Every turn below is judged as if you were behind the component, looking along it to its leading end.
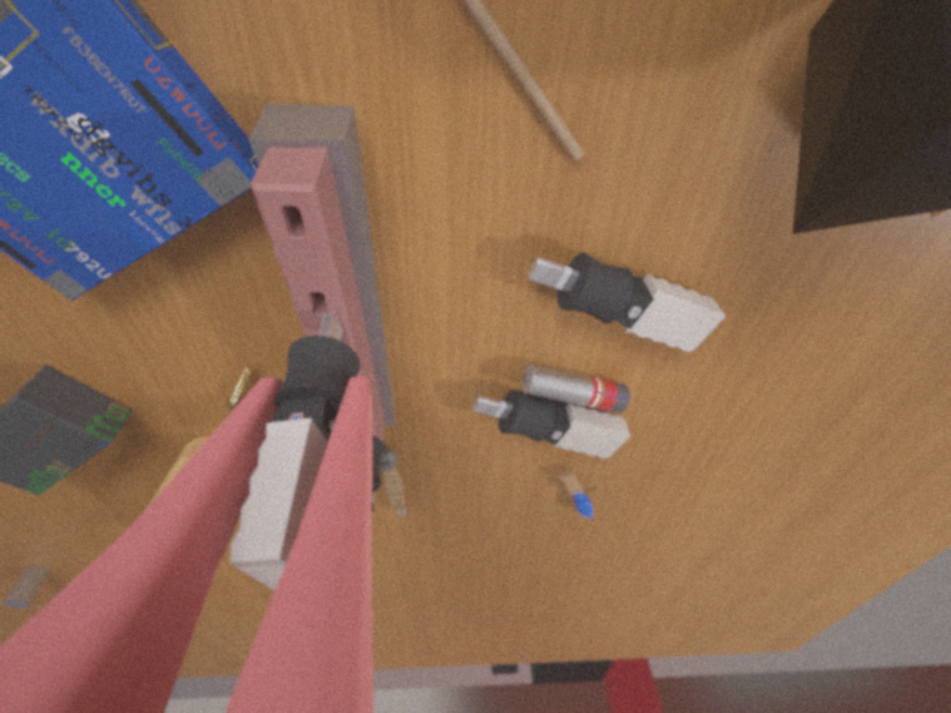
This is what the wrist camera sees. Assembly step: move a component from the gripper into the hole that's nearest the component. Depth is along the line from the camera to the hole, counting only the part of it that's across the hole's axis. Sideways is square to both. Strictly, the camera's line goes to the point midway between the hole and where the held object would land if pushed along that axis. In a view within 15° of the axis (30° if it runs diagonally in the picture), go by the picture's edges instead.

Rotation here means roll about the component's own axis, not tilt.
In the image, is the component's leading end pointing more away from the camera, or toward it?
Away
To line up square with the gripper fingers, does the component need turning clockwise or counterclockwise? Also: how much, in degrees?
Clockwise, 10.1°
